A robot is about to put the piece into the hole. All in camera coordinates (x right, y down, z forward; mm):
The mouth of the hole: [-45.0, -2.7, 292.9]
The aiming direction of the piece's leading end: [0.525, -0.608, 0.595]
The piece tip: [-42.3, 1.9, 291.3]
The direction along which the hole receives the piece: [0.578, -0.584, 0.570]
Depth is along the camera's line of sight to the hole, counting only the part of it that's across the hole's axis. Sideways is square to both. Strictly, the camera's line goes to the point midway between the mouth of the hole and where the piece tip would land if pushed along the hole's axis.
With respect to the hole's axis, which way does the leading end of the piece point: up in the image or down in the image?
Up

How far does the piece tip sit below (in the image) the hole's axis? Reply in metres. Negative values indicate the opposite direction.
0.0051

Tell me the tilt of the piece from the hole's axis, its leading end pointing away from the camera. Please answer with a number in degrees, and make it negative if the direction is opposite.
2.2

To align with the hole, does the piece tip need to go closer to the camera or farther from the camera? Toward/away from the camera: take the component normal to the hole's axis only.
Farther
